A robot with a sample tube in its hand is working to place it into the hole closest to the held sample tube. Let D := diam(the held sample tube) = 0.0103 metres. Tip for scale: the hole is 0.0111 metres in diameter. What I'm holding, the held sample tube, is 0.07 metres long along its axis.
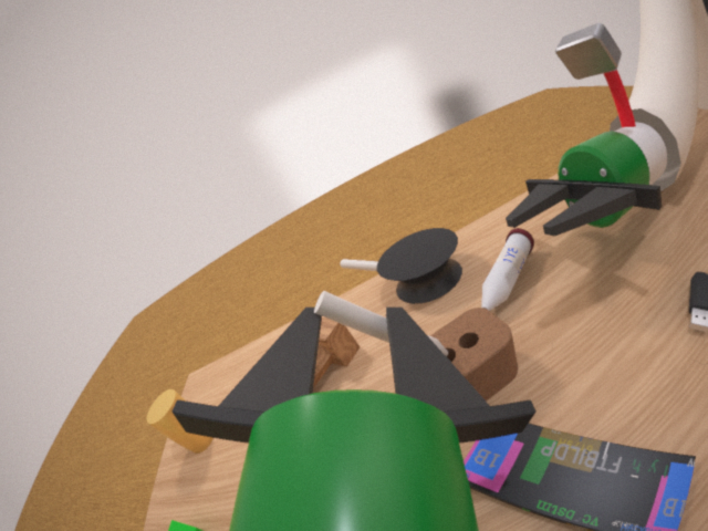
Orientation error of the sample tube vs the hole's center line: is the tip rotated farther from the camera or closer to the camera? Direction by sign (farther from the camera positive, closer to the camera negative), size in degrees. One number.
-3
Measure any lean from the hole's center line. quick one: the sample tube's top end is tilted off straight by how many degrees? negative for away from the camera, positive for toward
-3°
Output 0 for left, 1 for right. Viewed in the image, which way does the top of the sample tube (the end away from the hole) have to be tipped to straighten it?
1
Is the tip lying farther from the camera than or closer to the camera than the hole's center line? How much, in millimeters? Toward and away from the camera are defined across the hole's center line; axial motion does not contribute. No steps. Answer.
closer, 1 mm
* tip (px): x=446, y=353
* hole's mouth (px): x=445, y=356
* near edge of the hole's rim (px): x=448, y=363
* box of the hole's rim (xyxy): [435, 347, 455, 365]
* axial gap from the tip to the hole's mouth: 2 mm
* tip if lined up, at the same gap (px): x=444, y=353
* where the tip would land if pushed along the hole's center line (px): x=447, y=356
